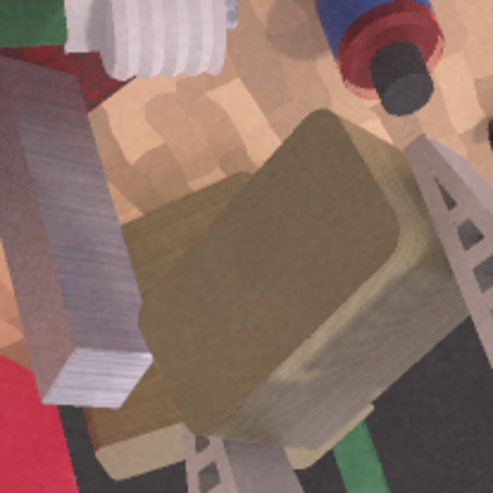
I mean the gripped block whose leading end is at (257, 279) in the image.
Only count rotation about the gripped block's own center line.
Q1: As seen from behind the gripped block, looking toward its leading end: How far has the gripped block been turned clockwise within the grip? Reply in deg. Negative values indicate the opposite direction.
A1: 7

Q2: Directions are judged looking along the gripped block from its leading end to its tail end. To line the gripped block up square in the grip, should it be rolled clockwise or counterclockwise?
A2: clockwise
